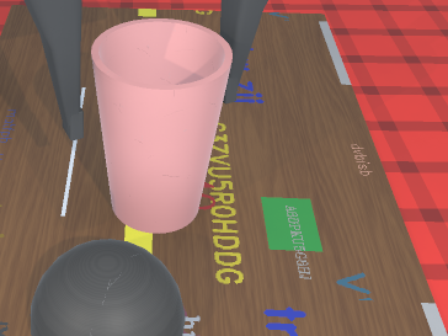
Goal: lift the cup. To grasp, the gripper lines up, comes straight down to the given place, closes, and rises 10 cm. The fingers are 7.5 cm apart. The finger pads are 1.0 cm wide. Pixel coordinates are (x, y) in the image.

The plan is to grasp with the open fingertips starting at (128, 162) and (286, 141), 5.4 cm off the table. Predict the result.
A finger catches its edge, and pushes it aside.
